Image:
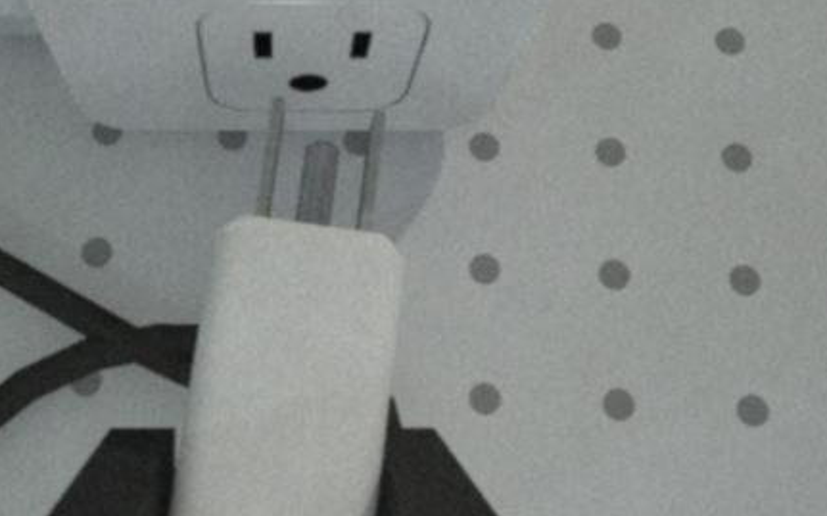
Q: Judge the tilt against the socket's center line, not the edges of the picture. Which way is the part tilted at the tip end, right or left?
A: Right

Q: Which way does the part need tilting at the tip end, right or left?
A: Left

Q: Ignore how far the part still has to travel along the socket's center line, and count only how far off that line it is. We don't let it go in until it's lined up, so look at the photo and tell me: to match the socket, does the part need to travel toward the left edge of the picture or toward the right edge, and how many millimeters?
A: Toward the left edge, 2.0 mm

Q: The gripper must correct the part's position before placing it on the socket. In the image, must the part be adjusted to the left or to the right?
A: To the left
